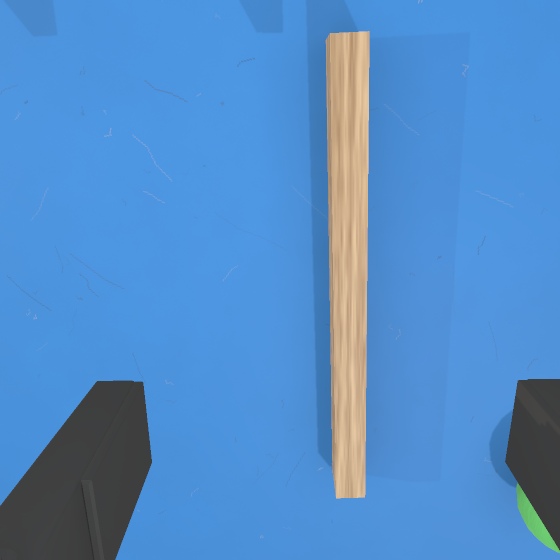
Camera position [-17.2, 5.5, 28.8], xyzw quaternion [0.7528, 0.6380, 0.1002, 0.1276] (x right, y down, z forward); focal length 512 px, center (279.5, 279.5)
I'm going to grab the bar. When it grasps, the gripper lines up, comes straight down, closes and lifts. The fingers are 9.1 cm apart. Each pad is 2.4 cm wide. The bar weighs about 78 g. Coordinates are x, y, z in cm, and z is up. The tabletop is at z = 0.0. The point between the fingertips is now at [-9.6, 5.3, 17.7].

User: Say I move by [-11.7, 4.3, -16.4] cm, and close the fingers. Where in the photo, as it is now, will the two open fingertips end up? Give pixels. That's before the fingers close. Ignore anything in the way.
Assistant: [262, 3] and [454, 0]

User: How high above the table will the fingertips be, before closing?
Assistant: 1.4 cm

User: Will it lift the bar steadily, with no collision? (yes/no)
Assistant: no

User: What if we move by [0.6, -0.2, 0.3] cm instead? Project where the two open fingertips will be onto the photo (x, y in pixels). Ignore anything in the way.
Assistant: [142, 451] and [505, 450]

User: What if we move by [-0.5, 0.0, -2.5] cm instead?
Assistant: [165, 358] and [474, 356]
